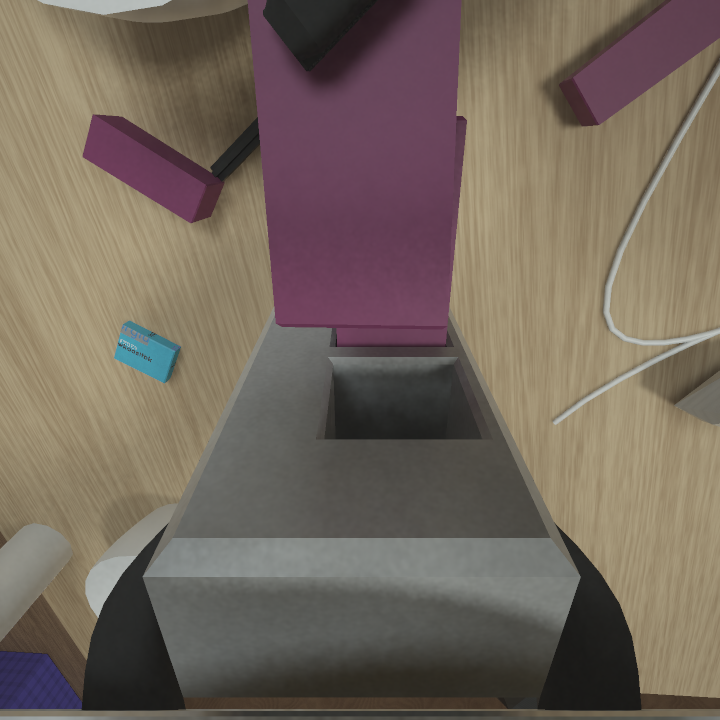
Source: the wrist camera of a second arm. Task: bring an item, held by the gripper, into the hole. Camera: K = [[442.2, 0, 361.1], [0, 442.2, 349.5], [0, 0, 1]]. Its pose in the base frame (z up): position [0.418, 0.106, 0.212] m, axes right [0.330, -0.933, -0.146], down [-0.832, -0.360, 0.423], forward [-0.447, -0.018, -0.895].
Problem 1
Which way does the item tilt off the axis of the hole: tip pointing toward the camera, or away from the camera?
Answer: toward

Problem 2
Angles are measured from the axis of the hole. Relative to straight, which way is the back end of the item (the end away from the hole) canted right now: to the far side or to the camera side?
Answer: Far side

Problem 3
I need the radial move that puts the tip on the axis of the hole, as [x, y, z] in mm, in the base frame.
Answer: [1.4, -4.0, -0.6]

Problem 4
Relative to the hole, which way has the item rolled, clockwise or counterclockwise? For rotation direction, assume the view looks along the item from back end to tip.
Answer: clockwise

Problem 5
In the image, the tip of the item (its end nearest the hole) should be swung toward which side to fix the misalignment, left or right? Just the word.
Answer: left

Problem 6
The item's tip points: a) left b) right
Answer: b

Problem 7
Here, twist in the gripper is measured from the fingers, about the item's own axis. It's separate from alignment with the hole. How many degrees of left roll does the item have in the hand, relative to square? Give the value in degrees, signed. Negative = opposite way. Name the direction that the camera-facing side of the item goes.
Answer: 7

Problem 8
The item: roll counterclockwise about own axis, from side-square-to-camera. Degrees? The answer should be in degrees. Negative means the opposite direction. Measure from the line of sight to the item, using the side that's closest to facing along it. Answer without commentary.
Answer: -7

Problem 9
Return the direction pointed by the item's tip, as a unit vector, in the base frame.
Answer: [-0.92, -0.37, 0.11]

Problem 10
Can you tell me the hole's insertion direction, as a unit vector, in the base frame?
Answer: [-0.94, -0.33, -0.03]

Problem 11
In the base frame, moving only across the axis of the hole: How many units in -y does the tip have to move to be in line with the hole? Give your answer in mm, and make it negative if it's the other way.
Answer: 4.0
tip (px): (369, 309)
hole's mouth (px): (397, 391)
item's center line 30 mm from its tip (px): (365, 44)
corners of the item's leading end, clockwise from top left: (282, 327), (317, 294), (437, 295), (441, 329)
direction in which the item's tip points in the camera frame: [0.02, 0.95, 0.32]
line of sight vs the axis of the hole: 58°
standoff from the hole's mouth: 12.9 mm
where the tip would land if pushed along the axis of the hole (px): (368, 391)
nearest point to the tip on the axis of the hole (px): (401, 309)
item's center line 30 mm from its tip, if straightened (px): (371, 34)
